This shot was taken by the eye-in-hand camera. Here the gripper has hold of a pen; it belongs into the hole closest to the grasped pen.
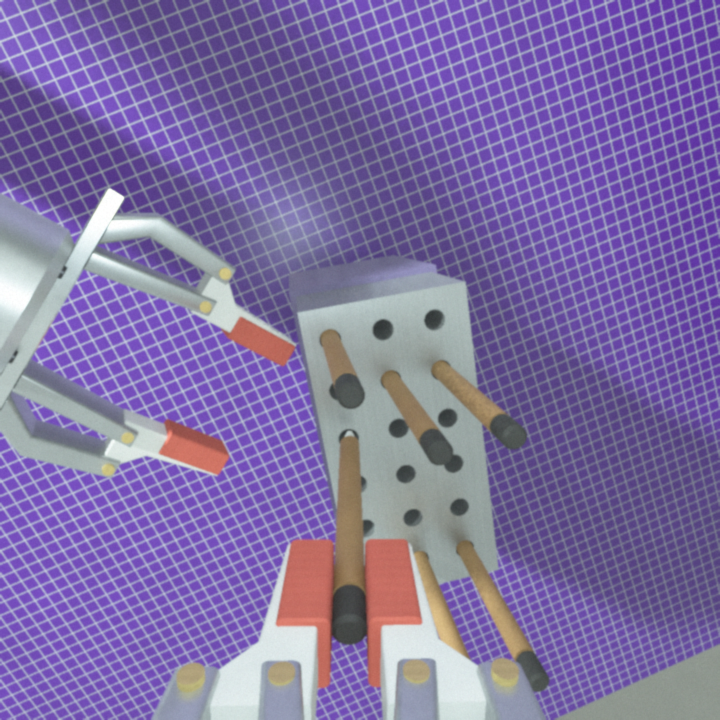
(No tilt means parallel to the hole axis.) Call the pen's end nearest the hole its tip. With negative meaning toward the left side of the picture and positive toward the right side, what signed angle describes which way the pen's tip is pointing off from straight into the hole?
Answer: +6.1°
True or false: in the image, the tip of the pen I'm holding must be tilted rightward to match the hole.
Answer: False
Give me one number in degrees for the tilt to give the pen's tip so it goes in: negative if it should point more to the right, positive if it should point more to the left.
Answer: +6.1°
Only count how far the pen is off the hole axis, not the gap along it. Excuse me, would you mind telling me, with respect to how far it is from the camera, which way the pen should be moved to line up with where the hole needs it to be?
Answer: Farther from the camera
